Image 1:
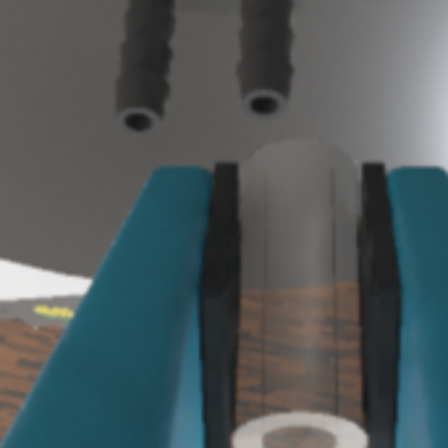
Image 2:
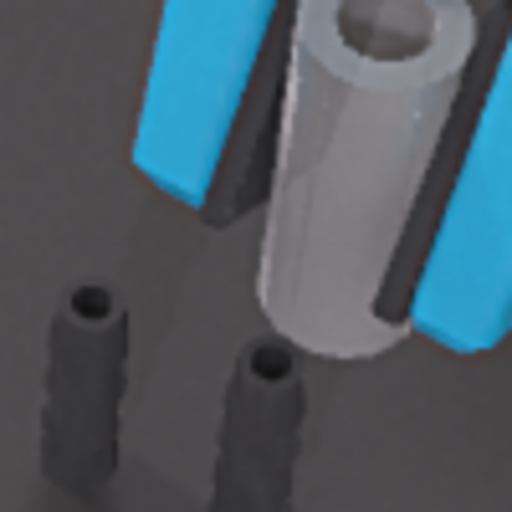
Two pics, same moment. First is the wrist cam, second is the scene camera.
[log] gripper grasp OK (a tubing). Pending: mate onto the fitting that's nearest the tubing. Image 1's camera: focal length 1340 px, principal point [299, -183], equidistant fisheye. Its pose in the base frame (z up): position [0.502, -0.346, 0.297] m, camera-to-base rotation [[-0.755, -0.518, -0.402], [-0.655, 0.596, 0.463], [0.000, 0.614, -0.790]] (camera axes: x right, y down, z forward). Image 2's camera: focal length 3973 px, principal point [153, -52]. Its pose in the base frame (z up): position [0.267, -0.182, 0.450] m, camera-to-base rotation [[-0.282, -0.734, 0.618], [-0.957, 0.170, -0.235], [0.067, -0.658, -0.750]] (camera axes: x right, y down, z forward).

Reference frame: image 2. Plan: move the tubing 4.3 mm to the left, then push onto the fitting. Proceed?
Yes. It's already straight, so go ahead.
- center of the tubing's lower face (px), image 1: [299, 172]
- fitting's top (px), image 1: [264, 105]
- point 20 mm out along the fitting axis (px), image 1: [260, 254]
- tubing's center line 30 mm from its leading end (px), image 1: [299, 428]
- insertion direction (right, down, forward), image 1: [0.00, -0.61, 0.79]
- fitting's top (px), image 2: [271, 362]
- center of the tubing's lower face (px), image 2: [339, 292]
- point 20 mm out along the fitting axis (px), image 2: [295, 204]
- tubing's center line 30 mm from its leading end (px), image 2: [383, 35]
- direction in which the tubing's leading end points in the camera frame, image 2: [-0.07, 0.66, 0.75]
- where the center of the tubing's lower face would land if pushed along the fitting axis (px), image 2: [325, 374]
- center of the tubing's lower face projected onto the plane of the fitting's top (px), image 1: [299, 96]
